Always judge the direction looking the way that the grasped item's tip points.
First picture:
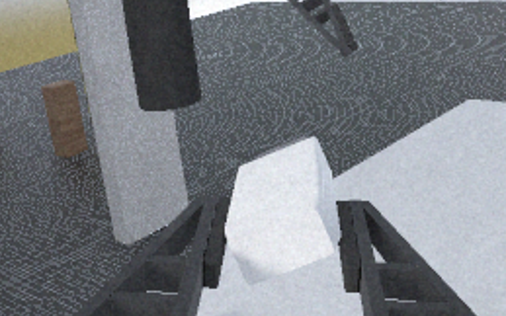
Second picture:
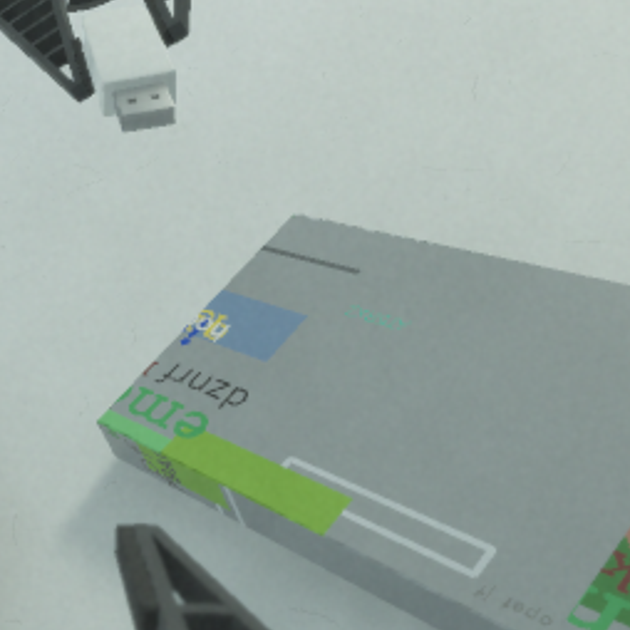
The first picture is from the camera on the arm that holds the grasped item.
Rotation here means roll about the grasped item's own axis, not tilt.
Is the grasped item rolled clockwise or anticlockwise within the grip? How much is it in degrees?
Anticlockwise, 25°
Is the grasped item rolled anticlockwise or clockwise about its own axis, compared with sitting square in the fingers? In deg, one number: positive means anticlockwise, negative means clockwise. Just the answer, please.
25
